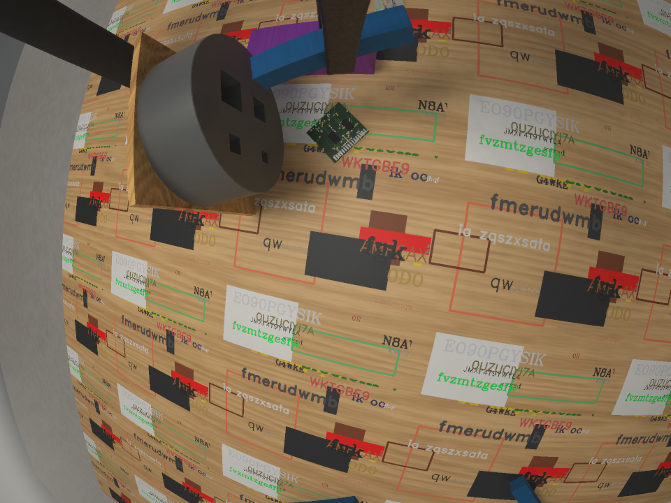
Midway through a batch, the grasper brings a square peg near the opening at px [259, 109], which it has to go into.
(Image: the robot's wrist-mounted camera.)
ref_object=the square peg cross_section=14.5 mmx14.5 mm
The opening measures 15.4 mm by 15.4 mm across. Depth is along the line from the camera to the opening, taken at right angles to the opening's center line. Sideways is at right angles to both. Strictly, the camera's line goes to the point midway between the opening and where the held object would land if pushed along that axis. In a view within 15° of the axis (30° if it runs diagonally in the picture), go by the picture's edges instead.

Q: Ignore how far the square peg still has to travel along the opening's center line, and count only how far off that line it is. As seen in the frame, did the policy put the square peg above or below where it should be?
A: Above
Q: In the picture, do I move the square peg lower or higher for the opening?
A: Move it lower in the picture.
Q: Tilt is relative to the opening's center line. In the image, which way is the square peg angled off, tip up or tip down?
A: Tip down
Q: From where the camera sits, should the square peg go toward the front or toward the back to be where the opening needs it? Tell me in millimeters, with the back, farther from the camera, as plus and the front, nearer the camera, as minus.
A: +35 mm
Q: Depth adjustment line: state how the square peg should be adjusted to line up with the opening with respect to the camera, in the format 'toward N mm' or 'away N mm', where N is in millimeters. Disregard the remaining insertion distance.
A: away 35 mm
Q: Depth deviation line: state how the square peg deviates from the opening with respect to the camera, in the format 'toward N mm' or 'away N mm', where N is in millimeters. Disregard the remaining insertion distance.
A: toward 35 mm
